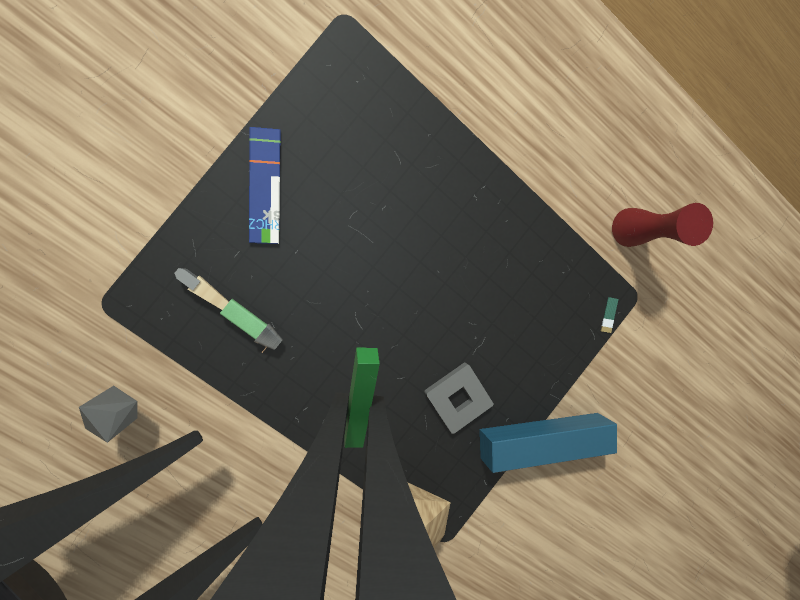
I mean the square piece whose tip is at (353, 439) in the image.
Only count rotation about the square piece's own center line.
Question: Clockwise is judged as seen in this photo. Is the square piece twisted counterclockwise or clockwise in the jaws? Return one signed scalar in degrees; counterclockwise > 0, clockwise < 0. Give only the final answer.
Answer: 8.6
